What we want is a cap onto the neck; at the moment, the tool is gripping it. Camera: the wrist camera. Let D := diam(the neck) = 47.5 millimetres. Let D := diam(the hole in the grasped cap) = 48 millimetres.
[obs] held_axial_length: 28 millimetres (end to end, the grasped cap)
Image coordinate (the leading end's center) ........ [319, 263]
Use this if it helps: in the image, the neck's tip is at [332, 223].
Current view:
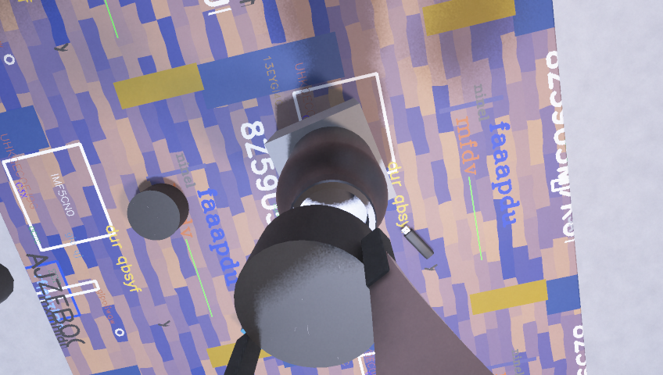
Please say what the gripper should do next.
Swing the cap's tail end 6° right and 7° to the near side, pivoting on its leading end. Shift the cap 5.4 mm right and 4.6 mm to the far side. Then slide it straight on.
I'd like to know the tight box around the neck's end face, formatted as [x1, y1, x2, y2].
[289, 182, 375, 263]
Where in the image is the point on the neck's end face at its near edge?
[333, 182]
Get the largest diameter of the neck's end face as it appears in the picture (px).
86
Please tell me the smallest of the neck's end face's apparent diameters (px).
81
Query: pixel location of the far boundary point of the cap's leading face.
[320, 316]
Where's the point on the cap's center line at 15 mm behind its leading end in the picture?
[314, 285]
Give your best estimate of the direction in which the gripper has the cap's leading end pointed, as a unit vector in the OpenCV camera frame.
[0.11, -0.37, 0.92]
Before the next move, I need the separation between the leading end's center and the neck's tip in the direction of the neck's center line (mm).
60.0
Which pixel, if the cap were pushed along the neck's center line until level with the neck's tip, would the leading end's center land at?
[322, 215]
